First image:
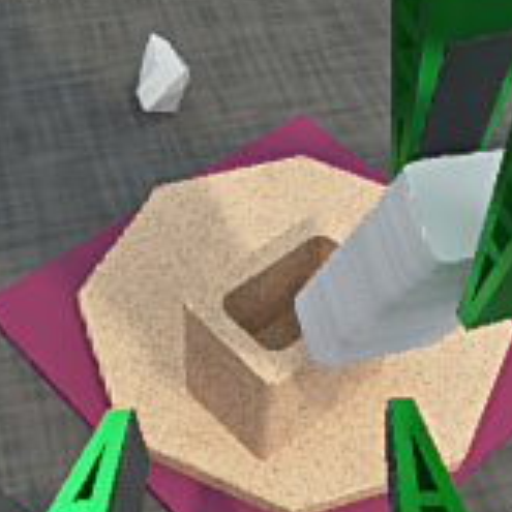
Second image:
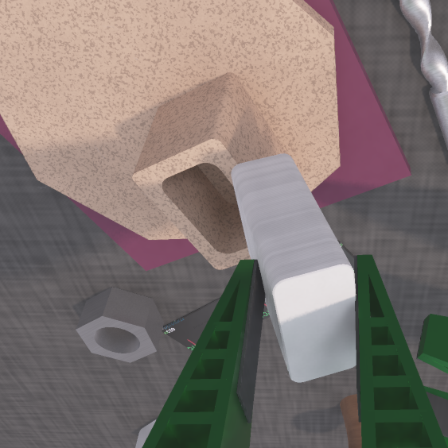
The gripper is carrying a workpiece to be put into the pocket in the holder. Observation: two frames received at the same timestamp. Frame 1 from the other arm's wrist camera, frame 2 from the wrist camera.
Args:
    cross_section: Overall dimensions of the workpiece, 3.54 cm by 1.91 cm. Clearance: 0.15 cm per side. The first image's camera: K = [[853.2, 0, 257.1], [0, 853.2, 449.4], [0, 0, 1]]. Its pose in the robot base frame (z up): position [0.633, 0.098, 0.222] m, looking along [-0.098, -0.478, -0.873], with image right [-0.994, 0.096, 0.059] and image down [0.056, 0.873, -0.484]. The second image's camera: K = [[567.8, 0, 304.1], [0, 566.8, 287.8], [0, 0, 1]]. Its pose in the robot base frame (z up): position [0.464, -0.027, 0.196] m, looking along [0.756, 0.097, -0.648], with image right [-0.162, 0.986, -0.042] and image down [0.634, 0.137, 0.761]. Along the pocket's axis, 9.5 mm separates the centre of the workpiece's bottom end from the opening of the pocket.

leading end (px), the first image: (368,319)
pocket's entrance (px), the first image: (299,290)
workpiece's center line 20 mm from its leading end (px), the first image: (407,285)
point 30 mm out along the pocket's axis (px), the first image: (312,204)
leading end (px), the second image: (269,208)
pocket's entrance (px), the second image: (217,211)
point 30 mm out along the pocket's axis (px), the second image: (203,277)
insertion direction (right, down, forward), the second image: [0.04, -0.76, 0.65]
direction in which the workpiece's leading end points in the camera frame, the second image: [-0.26, -0.62, 0.74]
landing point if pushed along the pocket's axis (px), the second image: (272,188)
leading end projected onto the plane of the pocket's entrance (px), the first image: (362,343)
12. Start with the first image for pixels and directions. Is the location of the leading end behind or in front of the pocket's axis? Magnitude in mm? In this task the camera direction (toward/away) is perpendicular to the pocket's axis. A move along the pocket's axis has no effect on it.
12.3 mm in front
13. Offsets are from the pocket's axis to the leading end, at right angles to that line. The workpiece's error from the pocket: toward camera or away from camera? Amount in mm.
Toward camera, 12.3 mm.
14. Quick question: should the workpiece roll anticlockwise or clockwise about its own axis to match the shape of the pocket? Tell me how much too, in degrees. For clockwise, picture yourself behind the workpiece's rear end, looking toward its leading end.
22° anticlockwise
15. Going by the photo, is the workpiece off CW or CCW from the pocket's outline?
It's off 22° CW.
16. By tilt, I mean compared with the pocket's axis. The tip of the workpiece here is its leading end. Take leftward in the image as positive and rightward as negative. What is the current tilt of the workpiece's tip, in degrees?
16°
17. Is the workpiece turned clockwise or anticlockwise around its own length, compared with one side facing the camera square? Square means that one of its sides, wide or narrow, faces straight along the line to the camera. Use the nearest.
clockwise
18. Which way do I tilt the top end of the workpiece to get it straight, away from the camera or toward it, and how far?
Away from the camera, 12 degrees
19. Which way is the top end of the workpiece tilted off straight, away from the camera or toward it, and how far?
Toward the camera, 12 degrees
